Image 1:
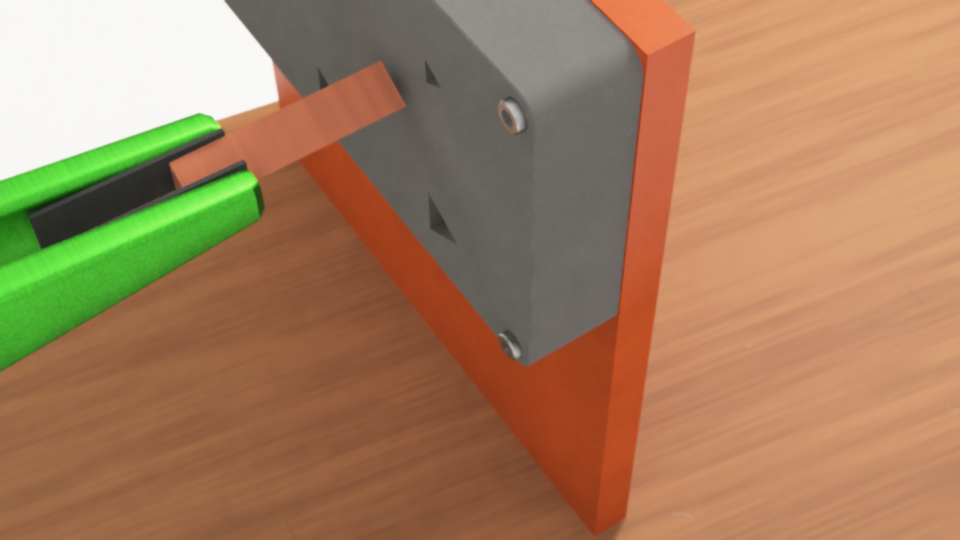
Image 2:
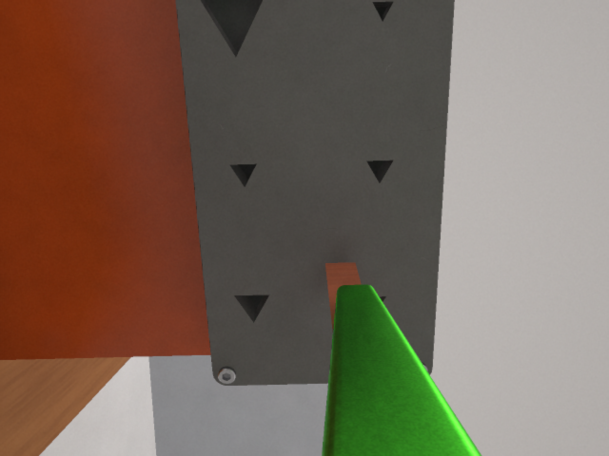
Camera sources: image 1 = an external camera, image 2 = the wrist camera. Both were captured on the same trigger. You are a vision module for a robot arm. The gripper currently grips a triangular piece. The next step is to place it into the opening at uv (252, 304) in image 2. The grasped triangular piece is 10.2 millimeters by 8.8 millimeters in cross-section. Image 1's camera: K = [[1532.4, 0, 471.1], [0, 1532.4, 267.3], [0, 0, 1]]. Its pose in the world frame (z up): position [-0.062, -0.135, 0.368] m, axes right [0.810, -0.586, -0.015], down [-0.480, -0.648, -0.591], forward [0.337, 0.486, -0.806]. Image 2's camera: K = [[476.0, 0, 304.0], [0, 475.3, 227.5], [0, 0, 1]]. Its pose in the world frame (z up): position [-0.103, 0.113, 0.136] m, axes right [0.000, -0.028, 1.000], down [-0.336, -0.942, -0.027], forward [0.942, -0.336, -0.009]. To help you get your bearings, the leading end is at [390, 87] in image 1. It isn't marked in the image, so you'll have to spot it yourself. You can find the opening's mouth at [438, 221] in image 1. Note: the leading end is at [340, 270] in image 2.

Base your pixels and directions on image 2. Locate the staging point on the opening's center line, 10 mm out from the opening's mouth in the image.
[249, 318]
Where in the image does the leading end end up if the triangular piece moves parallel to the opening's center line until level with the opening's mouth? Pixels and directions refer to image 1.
[398, 83]
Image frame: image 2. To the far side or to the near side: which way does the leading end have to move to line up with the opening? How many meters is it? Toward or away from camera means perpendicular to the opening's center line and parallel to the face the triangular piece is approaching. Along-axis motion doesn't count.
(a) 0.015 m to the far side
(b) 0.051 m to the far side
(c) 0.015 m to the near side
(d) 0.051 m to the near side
a
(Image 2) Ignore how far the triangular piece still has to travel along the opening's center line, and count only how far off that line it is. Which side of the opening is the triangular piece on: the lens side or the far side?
the lens side
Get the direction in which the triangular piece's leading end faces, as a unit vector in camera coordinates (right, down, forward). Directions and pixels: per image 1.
[0.83, -0.45, 0.32]
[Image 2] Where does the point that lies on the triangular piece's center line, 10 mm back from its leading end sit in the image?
[342, 282]
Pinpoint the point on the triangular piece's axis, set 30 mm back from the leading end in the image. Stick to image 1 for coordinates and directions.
[256, 153]
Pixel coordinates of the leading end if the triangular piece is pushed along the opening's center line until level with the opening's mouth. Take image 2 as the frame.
[339, 268]
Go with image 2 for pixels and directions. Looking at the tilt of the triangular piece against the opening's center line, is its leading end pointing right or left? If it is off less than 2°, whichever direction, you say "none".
none
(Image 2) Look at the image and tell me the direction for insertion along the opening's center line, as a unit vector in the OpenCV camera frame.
[0.00, -0.30, 0.95]
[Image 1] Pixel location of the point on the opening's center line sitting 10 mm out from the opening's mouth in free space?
[397, 243]
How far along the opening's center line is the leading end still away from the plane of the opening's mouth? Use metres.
0.002 m
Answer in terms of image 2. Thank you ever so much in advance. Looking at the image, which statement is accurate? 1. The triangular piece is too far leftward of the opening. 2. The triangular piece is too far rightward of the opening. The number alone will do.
2
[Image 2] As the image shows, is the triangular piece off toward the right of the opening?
Yes
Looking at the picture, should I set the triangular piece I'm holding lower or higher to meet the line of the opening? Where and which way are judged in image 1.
lower
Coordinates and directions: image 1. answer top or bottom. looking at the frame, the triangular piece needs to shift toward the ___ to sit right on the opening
bottom
